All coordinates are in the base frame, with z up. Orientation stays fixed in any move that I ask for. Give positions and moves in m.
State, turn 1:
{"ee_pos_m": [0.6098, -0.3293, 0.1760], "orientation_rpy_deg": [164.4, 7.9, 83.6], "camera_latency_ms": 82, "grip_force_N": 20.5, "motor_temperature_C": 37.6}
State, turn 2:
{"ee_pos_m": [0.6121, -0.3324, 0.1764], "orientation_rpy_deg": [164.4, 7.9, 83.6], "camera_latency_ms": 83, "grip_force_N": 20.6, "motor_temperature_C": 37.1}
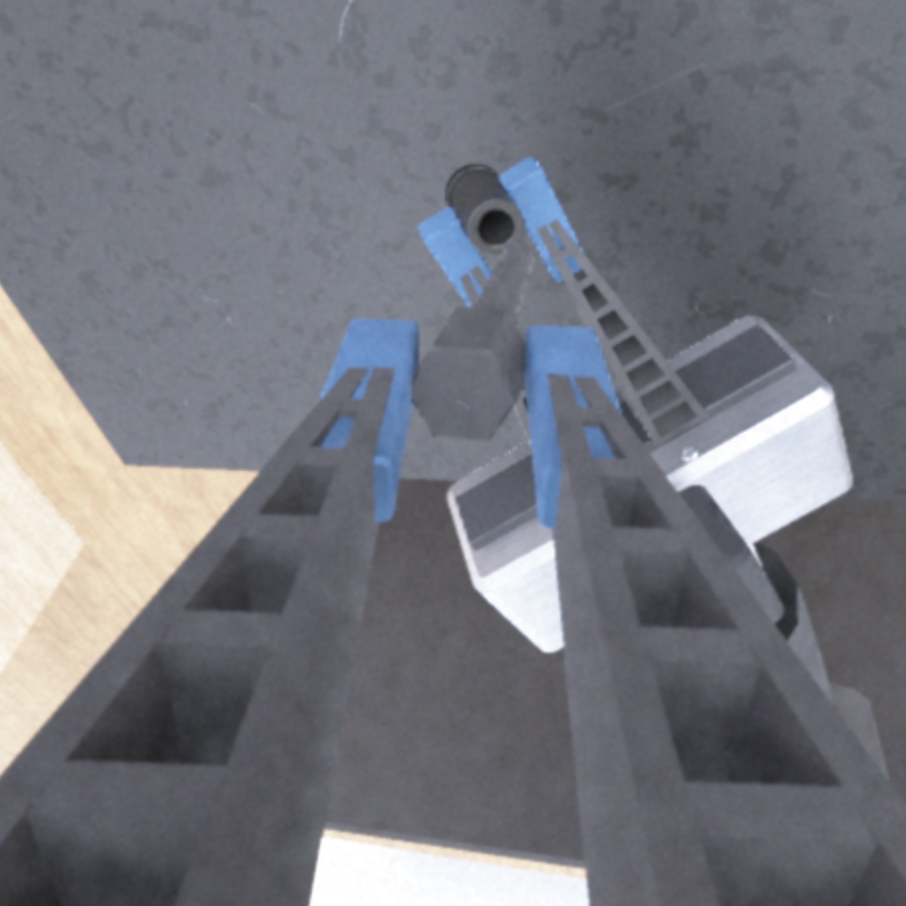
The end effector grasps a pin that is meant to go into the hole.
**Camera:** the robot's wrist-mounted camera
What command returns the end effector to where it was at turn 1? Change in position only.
[-0.0023, 0.0031, -0.0004]
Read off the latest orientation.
[164.4, 7.9, 83.6]
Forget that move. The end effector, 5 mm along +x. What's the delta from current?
[0.0050, 0.0000, 0.0000]
